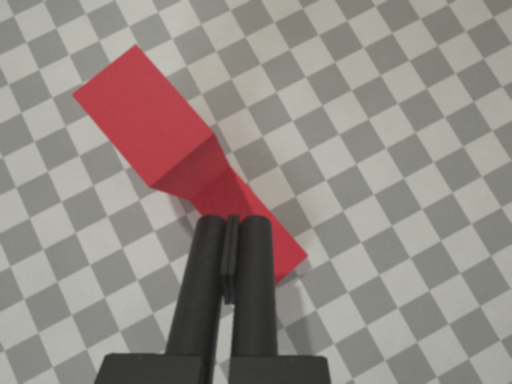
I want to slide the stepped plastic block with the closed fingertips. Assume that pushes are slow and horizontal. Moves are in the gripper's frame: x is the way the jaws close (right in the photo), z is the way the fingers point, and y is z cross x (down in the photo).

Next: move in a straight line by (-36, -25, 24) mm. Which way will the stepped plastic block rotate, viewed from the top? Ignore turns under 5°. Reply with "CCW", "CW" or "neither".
CW

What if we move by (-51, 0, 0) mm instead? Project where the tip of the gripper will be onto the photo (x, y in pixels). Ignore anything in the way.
(116, 229)
